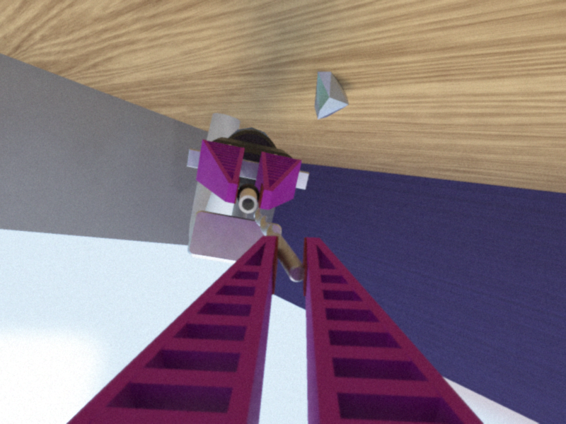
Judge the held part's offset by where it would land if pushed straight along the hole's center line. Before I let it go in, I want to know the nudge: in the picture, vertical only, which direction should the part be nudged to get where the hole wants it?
Up
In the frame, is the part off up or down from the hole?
down
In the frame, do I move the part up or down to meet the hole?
up
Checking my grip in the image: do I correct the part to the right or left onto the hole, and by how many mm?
Left, 4.0 mm
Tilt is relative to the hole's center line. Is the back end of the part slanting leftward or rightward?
It slants rightward.
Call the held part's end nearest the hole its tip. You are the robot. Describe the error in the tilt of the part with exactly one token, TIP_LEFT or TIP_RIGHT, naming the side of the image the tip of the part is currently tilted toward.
TIP_LEFT
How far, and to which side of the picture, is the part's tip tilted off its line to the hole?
9° to the left
